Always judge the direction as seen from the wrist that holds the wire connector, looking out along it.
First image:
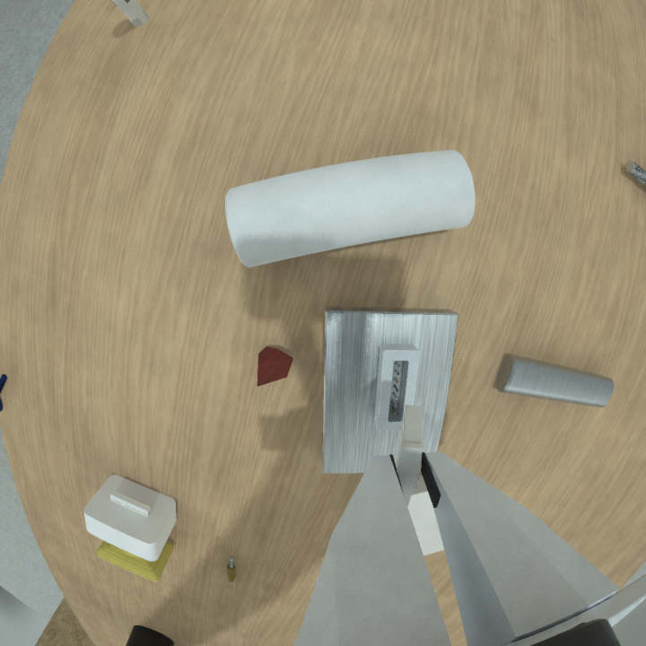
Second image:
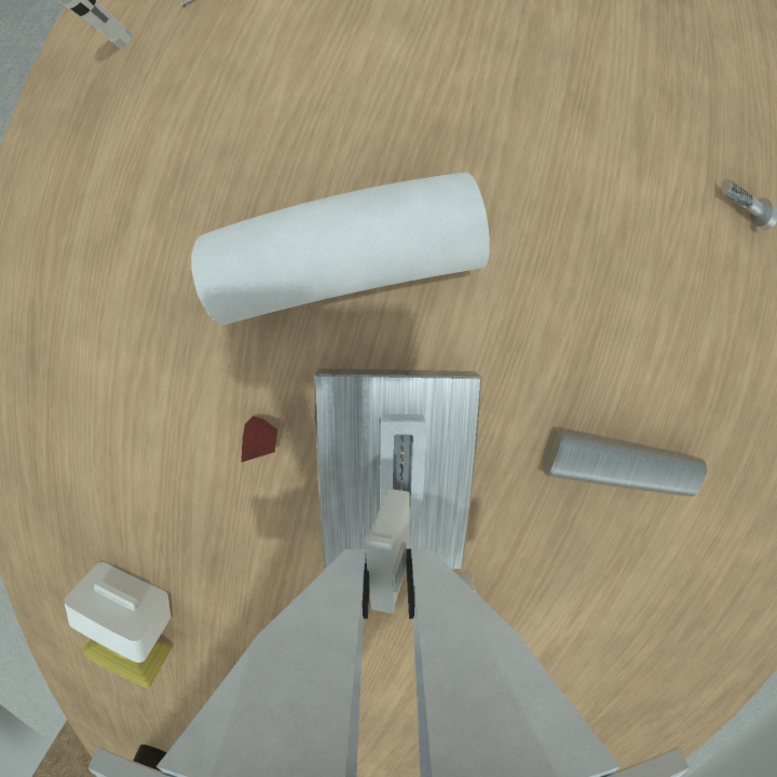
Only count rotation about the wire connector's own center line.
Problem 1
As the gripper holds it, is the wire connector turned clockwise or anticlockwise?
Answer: Anticlockwise
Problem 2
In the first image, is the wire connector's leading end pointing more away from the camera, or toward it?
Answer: Away
